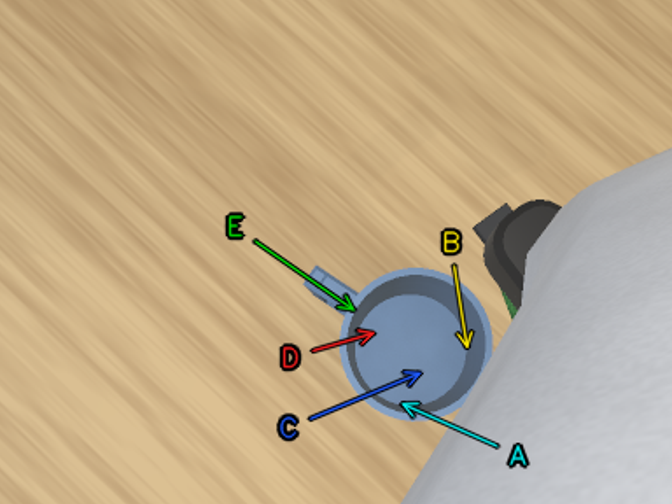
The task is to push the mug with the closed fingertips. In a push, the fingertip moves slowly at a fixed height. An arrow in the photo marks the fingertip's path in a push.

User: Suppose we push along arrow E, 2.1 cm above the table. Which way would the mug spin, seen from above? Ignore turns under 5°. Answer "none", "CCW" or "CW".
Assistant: none
